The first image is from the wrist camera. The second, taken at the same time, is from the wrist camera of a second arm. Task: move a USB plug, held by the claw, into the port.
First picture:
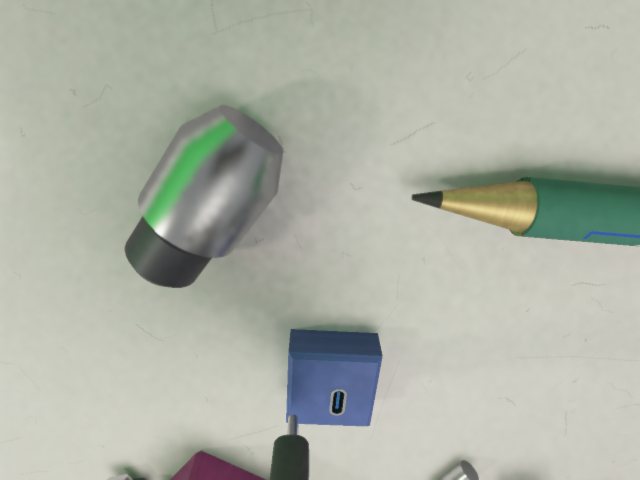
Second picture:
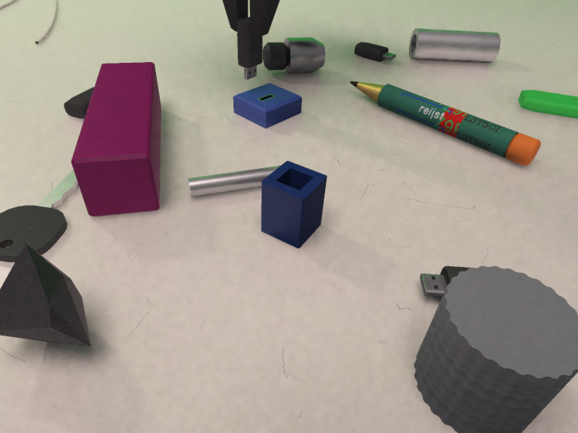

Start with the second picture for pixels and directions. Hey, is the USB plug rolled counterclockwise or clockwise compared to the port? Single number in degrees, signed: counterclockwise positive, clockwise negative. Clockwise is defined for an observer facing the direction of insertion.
4
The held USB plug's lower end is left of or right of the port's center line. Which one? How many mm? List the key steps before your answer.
Leading end at (250, 77), port at (266, 97)
Gap along the axis ≈ 7.1 mm
Pushed straight in, it lands at (250, 90)
Its miss has a component of 15.9 px left
Scale that way ≈ 1.96 px/mm
Offset = 15.9 / 1.96 = 8.1 mm
=> left, 8.1 mm
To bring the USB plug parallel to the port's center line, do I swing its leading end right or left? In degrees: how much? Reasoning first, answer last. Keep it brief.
Leading end at (250, 77)
20 mm back along its center line: (250, 36)
If it were straight, that would be at (250, 36)
The difference has a component of 0.1 px left
At about 2.11 px/mm, that's 0.1 / 2.11 = 0.0 mm
Its tail end leans asin(0.0 / 20) = 0° that way
=> 0°
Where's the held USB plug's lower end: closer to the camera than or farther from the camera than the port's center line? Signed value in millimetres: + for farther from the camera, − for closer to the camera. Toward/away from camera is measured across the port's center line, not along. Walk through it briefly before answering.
The second picture: leading end at (250, 77), port at (266, 97)
The first picture: leading end at (293, 425), port at (337, 402)
Let g be the gap along the axis, d the offset away from the second picture's camera, and s the offset to the right in the second picture
s ≈ -8.1 mm
In the second picture it looks 9.7 mm out along the axis: 0.91 g + 0.4 d + 0.01 s = 9.7
In the first picture it looks 4.7 mm out along the axis: 0.76 g - 0.5 d - 0.41 s = 4.7
Solving: g = 7.2 mm, d = 8.1 mm
=> 8.1
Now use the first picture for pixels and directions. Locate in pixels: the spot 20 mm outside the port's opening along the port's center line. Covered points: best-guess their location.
(342, 477)
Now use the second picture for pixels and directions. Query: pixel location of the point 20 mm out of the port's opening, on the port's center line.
(267, 57)
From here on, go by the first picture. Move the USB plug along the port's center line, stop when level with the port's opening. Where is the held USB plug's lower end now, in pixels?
(295, 401)
